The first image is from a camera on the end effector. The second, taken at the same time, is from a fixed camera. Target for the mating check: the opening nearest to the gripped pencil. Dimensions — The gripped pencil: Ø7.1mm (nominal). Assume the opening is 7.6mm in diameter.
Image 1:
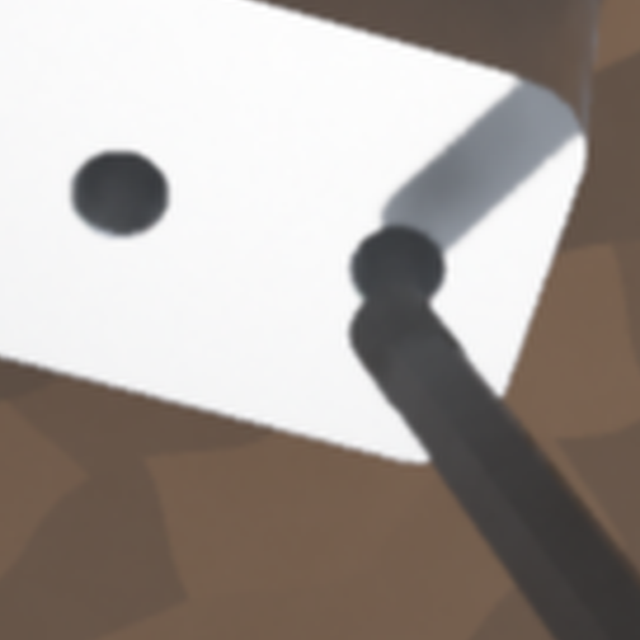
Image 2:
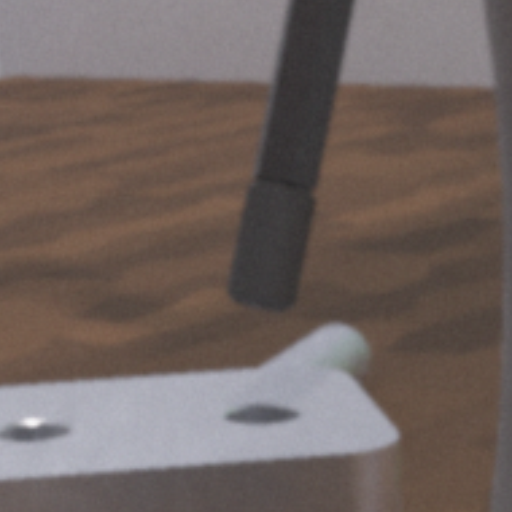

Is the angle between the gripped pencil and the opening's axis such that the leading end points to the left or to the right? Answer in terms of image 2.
Left
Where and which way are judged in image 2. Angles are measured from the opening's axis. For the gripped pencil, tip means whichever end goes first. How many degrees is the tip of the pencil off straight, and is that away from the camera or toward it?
15.1°, toward the camera
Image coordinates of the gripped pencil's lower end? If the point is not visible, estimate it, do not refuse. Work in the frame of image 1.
(388, 324)
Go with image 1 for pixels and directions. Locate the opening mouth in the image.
(397, 269)
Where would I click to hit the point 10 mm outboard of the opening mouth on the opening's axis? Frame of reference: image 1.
(384, 325)
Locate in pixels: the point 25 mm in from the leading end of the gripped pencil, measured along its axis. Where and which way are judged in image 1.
(469, 433)
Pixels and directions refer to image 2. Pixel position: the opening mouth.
(262, 413)
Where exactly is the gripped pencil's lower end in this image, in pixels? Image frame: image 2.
(258, 307)
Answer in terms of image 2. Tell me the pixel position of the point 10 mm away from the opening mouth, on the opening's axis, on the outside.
(257, 316)
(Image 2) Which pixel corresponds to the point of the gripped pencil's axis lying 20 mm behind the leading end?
(298, 115)
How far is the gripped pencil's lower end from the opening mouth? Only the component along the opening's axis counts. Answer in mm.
10.8 mm
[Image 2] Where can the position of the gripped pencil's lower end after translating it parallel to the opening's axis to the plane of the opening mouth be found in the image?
(263, 411)
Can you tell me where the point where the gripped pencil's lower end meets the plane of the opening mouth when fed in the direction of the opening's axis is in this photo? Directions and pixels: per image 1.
(402, 264)
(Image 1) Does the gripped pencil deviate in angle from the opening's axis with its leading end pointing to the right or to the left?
Left
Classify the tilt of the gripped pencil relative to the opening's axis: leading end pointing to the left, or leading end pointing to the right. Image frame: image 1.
Left
